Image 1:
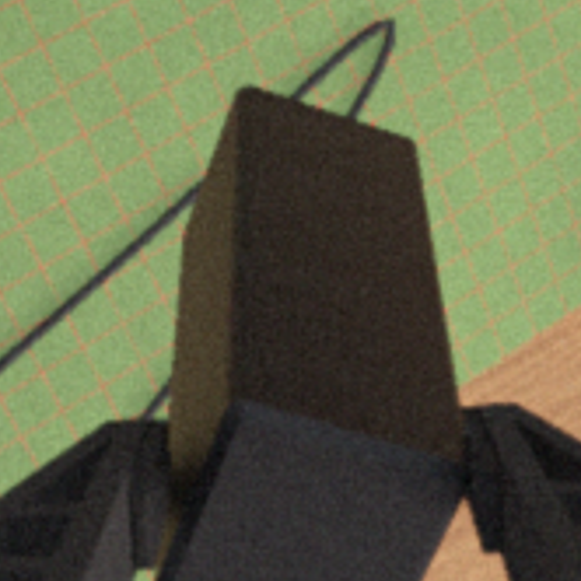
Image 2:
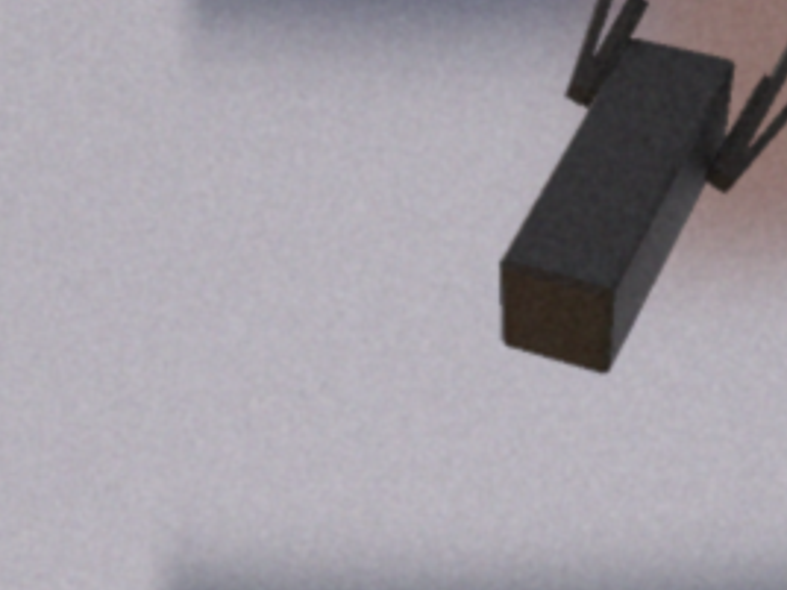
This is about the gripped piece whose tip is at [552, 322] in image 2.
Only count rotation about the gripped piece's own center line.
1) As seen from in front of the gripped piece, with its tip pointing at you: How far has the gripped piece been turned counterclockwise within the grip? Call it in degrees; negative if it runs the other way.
22
